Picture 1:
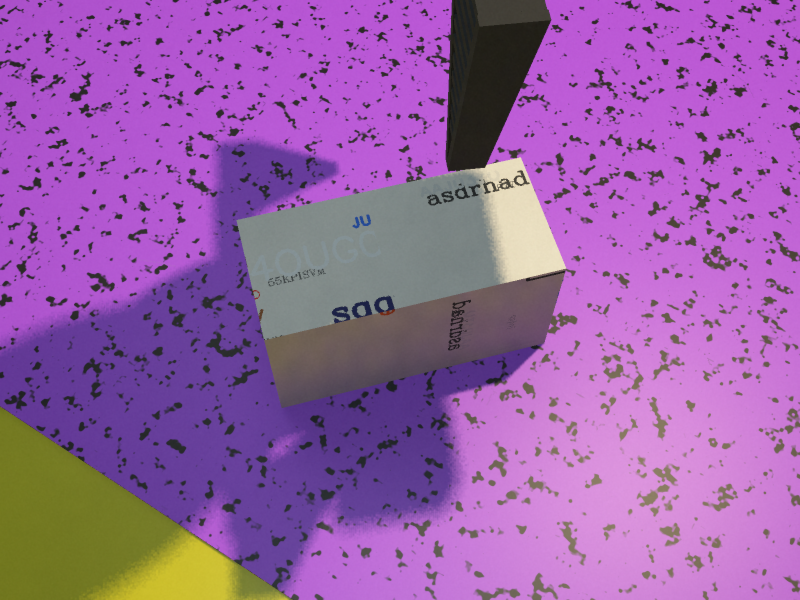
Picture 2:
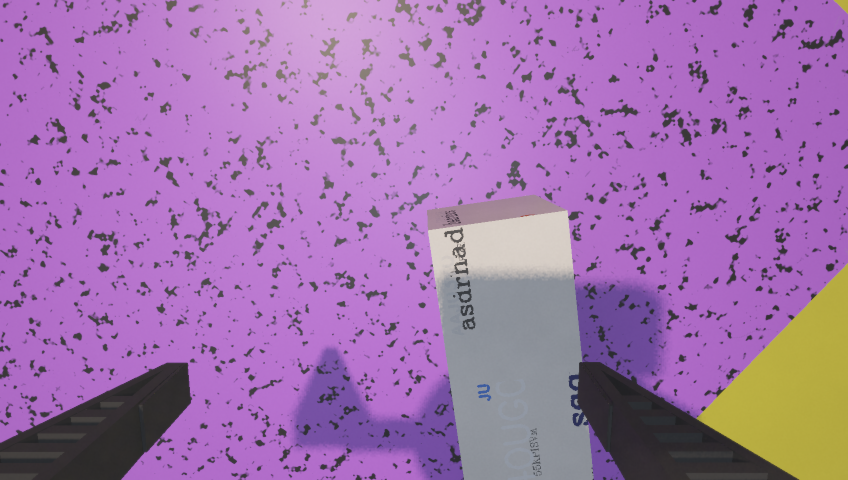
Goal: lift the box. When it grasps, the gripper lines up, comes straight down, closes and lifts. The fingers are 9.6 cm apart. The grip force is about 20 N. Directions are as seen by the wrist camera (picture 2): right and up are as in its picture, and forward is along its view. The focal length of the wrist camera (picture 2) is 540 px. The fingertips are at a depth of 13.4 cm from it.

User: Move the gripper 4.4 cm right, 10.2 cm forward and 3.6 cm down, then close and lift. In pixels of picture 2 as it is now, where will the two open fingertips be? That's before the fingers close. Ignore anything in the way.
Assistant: (390, 404) and (611, 403)

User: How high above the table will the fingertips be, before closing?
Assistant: 1.5 cm

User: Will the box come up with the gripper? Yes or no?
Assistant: Yes
